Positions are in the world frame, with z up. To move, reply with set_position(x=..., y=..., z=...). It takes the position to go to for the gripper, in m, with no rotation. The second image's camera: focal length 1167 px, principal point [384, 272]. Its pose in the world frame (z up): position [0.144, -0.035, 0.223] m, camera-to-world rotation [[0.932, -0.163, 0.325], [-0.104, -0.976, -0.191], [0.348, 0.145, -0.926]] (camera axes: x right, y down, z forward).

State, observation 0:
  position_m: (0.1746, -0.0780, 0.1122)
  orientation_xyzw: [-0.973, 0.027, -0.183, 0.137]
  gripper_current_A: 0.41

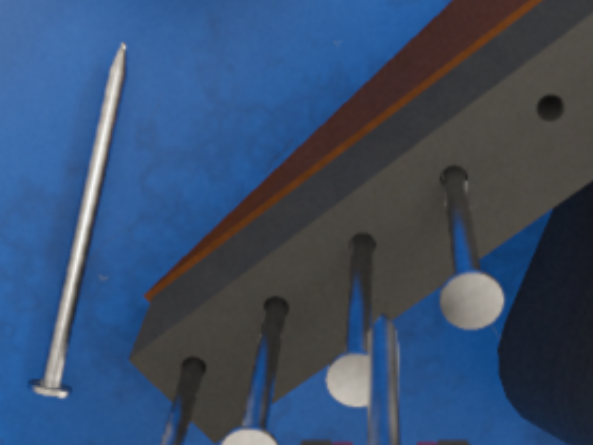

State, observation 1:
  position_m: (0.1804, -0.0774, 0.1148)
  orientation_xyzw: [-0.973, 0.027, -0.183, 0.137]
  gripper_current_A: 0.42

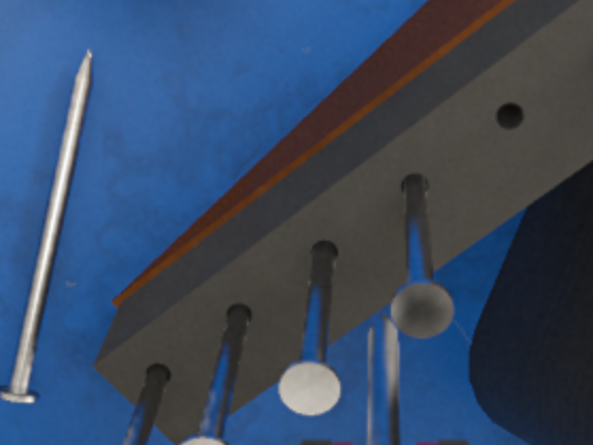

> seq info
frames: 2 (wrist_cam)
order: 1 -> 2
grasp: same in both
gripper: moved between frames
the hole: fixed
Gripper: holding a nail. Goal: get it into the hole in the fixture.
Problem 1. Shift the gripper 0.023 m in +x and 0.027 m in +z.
set_position(x=0.2034, y=-0.0774, z=0.1418)
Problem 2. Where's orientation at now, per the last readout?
[-0.973, 0.027, -0.183, 0.137]
